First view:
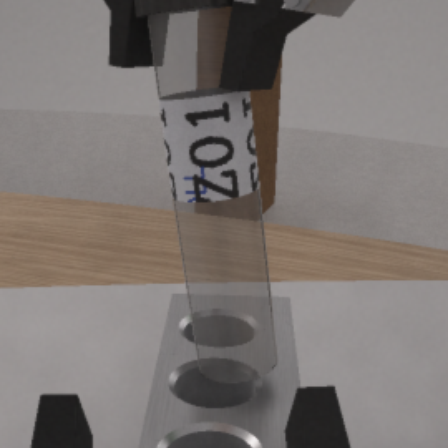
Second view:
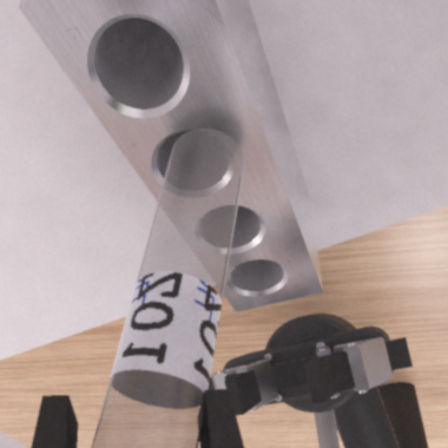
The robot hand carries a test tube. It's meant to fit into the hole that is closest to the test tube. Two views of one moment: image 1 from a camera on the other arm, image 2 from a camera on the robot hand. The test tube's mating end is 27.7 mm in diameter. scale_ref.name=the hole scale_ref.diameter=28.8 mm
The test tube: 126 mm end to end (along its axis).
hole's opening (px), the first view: [215, 381]
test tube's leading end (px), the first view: [238, 365]
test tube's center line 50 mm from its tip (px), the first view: [220, 228]
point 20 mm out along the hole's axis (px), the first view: [215, 331]
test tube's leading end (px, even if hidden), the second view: [208, 159]
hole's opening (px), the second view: [192, 166]
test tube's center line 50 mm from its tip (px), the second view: [184, 266]
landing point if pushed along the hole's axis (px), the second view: [208, 151]
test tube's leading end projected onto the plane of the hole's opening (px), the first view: [238, 376]
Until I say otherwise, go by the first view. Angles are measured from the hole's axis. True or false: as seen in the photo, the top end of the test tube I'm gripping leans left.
True
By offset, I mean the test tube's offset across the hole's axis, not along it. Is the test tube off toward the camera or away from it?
away
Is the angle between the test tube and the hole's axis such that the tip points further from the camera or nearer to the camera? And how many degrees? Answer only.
nearer, 3°
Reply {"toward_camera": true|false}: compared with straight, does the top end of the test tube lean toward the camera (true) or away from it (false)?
{"toward_camera": false}
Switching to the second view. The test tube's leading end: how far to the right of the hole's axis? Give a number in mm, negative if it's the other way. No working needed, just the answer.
5.8
